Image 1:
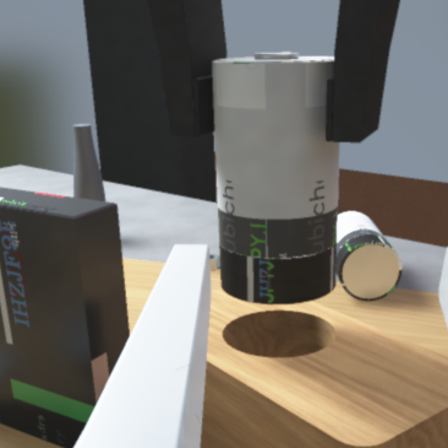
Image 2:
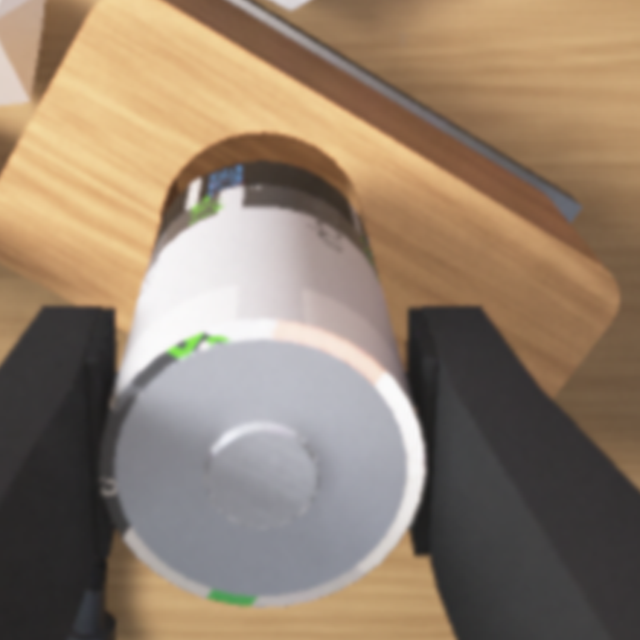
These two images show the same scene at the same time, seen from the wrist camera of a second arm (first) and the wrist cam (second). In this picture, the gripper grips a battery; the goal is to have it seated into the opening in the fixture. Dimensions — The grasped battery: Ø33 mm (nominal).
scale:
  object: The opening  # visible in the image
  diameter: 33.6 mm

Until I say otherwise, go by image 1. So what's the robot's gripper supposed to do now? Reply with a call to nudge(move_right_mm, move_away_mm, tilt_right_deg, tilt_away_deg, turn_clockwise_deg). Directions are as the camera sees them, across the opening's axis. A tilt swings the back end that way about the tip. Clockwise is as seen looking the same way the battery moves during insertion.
nudge(0.1, 0.2, 0, 0, 0)
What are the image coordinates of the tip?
(278, 284)
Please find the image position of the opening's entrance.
(278, 332)
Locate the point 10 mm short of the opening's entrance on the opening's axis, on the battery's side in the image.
(278, 300)
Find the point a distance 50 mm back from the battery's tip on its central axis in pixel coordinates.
(277, 103)
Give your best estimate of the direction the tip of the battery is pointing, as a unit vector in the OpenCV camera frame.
[0.02, 0.93, 0.37]
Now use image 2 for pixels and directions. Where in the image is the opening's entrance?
(262, 232)
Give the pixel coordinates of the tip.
(261, 266)
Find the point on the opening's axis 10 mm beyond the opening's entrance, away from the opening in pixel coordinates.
(262, 253)
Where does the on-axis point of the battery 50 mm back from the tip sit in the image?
(261, 421)
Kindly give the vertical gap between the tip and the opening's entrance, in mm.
15.2 mm
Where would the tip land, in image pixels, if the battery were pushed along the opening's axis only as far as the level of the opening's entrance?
(261, 233)
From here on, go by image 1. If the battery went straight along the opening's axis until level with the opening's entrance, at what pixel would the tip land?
(278, 332)
